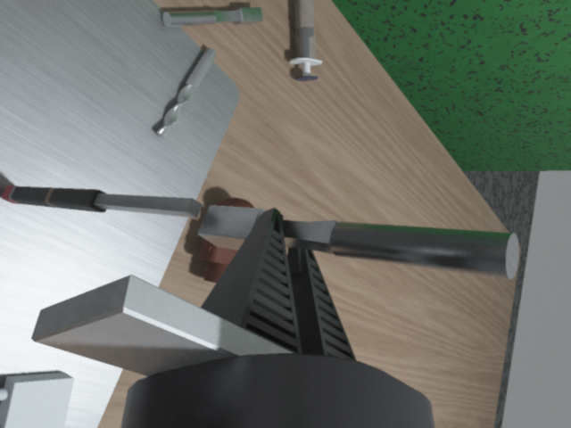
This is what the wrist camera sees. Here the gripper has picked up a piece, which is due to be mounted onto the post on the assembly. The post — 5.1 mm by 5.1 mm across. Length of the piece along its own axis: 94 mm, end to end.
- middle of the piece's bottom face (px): [214, 226]
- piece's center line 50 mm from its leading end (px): [335, 238]
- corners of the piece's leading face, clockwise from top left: [209, 204], [230, 219], [218, 247], [196, 233]
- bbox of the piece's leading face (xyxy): [196, 204, 230, 247]
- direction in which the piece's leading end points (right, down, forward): [-0.75, -0.05, 0.66]
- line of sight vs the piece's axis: 40°
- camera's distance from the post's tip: 15.2 cm
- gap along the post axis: 0.2 mm
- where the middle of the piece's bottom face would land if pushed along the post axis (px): [213, 226]
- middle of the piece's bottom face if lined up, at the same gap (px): [195, 208]

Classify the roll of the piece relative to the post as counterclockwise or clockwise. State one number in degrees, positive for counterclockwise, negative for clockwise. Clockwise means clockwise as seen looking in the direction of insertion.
-5

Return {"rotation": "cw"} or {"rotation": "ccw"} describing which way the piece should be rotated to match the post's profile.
{"rotation": "ccw"}

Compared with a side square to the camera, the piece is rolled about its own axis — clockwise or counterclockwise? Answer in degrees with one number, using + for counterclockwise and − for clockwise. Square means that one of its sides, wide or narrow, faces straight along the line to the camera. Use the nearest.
-23

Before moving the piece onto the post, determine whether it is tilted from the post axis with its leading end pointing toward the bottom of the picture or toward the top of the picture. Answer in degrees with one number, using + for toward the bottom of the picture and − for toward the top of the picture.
0

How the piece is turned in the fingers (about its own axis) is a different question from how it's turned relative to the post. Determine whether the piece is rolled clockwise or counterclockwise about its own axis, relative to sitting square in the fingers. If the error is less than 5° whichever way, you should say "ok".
ok

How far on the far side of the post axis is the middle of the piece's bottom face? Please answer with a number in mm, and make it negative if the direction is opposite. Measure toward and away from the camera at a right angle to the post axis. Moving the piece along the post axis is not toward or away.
+8.6

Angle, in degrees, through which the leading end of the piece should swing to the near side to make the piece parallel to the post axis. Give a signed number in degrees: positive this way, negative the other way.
0

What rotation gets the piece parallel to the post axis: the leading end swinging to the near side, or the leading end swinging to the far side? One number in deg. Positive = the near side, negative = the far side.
0
